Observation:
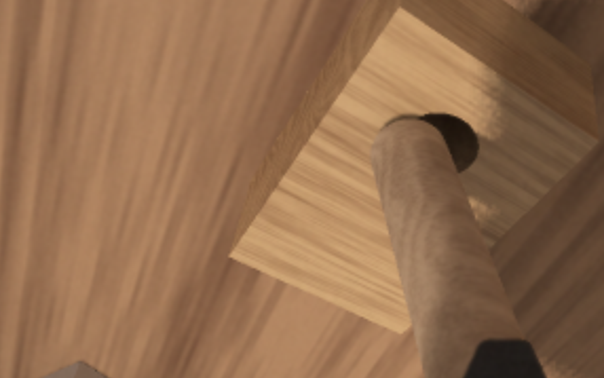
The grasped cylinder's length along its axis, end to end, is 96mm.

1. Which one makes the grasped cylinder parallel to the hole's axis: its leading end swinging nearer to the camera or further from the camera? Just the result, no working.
nearer
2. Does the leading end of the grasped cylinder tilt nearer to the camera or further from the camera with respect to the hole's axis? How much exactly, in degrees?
12° further
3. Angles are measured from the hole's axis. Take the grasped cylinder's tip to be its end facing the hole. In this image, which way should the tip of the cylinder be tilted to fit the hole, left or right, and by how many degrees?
Right, 12 degrees
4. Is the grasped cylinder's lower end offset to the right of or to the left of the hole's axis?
left
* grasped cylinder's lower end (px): (409, 155)
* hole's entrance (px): (440, 145)
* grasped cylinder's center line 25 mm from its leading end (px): (431, 223)
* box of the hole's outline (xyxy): [401, 112, 478, 176]
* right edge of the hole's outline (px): (478, 150)
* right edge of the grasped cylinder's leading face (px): (446, 156)
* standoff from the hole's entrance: 4.2 mm
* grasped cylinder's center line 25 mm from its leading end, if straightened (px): (399, 244)
